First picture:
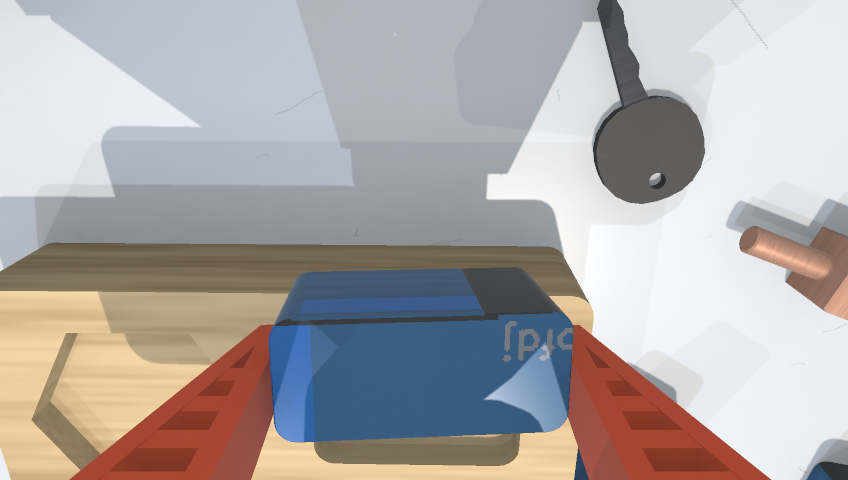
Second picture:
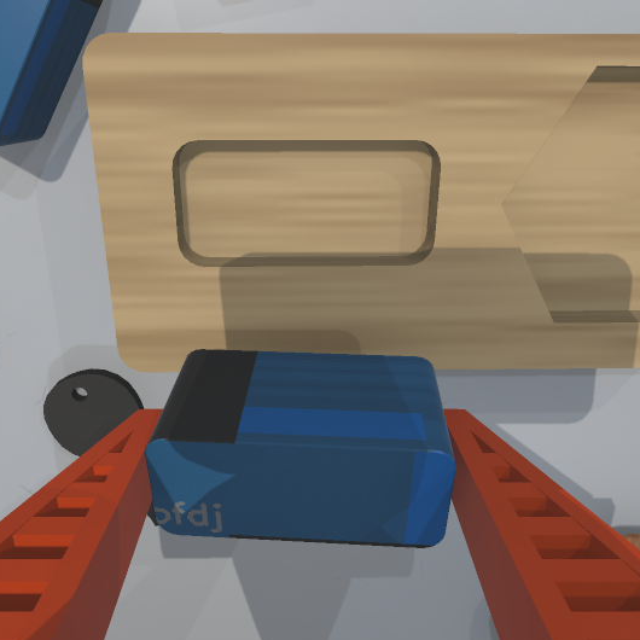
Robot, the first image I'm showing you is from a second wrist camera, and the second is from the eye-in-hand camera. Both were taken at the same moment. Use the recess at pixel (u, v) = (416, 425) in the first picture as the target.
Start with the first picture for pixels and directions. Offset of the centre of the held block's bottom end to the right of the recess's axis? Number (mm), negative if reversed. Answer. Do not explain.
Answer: -1.6

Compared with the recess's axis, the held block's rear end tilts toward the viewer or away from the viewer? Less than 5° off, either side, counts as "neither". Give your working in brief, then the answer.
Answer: Leading end at (414, 319)
20 mm back along its center line: (421, 363)
If it were straight, that would be at (410, 378)
The difference has a component of 15.1 px toward the viewer
At about 5.25 px/mm, that's 15.1 / 5.25 = 2.9 mm
Its rear end leans asin(2.9 / 20) = 8° that way, so its leading end points away from the viewer
=> Toward

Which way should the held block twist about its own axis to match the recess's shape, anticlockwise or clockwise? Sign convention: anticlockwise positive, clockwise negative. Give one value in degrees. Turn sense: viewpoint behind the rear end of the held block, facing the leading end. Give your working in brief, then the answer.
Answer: Across its leading end, its midline runs from (295, 322) to (530, 315)
Matched to the recess, that would run from (295, 322) to (530, 315)
So it's rolled about 0°
=> 0

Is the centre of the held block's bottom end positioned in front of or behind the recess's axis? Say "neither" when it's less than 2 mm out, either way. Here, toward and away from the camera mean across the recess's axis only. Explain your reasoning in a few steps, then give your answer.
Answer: Leading end at (414, 319), recess at (416, 425)
Gap along the axis ≈ 11.2 mm
Pushed straight in, it lands at (415, 293)
Its miss has a component of 131.1 px toward the viewer
Scale that way ≈ 3.83 px/mm
Offset = 131.1 / 3.83 = 34.2 mm
=> In front

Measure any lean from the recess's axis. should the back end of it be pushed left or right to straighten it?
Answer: left

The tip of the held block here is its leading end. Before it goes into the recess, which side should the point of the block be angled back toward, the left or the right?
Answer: It should be angled back toward the right.
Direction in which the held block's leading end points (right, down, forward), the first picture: [-0.07, -0.23, 0.97]
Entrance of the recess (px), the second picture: (306, 205)
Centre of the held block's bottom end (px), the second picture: (308, 397)
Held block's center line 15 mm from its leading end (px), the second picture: (302, 450)
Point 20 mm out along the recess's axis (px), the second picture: (310, 228)
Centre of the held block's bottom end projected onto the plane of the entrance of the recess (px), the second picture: (306, 371)
